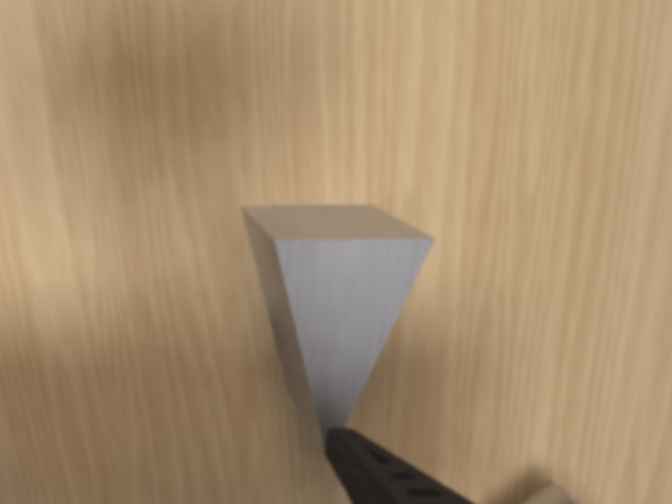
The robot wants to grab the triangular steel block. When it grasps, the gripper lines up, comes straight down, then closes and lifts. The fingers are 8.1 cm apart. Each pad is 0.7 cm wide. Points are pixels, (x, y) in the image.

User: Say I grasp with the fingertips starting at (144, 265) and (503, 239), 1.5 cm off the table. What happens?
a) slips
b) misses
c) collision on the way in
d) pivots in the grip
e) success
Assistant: e
